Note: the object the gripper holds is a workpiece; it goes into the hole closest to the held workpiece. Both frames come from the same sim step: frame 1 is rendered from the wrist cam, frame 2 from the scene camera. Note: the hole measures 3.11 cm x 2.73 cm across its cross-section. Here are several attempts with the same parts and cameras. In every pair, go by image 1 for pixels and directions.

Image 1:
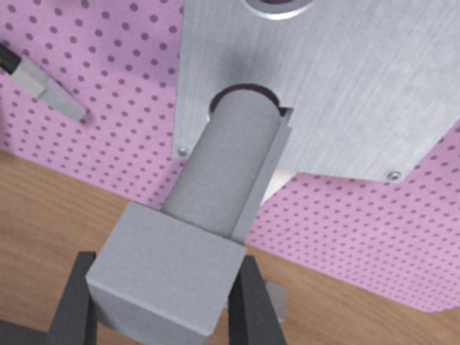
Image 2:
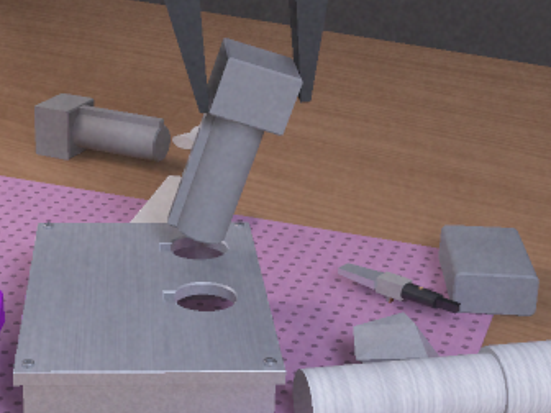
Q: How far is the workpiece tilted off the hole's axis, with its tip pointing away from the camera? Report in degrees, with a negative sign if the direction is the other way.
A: 4
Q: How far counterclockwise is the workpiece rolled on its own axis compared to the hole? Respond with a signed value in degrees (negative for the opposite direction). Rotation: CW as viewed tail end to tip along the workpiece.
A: -1
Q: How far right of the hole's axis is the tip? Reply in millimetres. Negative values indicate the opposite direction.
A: 2.0
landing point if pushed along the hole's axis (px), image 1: (249, 94)

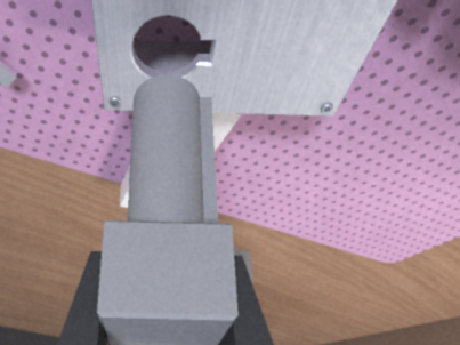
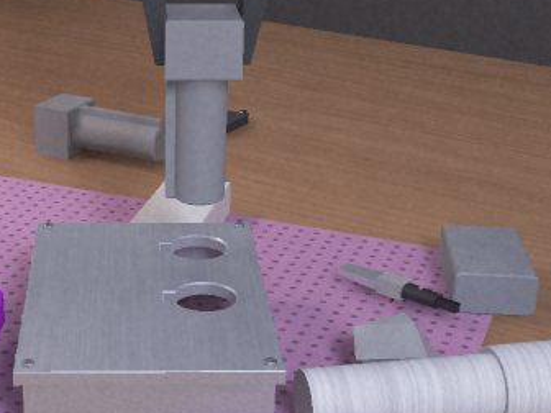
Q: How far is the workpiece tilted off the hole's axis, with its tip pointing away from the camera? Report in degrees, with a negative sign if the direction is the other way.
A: 0
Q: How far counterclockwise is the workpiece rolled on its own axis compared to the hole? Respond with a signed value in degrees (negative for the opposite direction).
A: 0
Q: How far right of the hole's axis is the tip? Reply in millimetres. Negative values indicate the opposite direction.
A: 0.0
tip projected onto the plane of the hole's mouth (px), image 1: (167, 51)

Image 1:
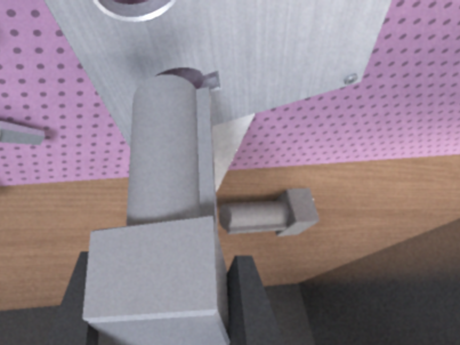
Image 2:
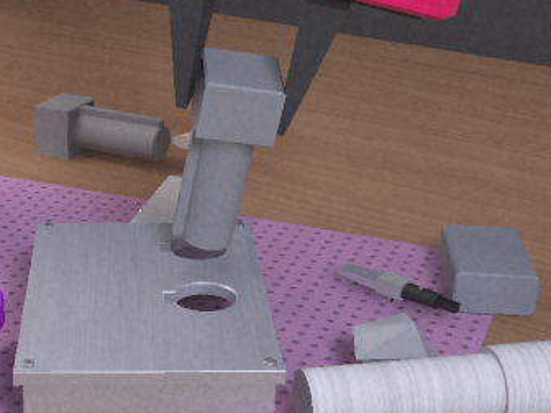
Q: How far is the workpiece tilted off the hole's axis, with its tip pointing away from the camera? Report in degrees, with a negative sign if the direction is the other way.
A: 12
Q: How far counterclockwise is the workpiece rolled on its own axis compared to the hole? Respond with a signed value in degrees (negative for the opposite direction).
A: 1
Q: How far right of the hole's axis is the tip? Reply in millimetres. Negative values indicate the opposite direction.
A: -3.4
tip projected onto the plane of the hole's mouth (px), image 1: (160, 75)

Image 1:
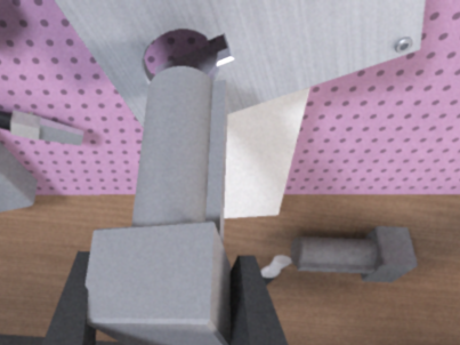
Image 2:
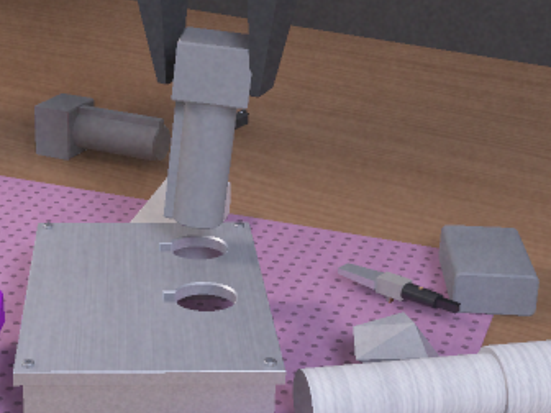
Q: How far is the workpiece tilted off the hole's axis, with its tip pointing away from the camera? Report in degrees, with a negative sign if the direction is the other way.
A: -3
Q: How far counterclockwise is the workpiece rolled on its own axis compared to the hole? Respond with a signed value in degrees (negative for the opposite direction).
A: -8
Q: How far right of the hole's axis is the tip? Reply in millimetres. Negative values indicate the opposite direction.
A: 0.3
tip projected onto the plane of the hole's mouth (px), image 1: (181, 64)
